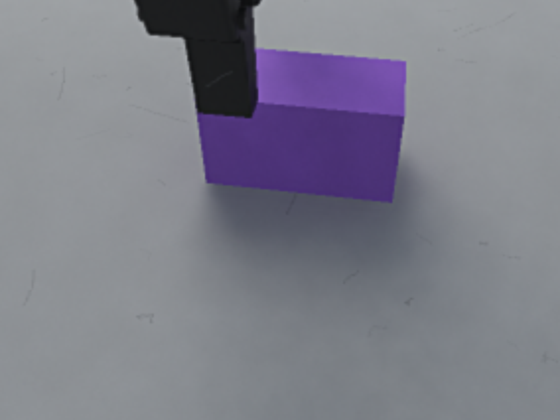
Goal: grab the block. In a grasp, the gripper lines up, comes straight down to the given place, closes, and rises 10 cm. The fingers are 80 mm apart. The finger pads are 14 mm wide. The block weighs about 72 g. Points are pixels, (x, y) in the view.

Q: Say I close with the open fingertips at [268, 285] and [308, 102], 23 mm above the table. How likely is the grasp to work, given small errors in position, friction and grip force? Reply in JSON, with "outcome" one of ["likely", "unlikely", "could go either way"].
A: {"outcome": "unlikely"}
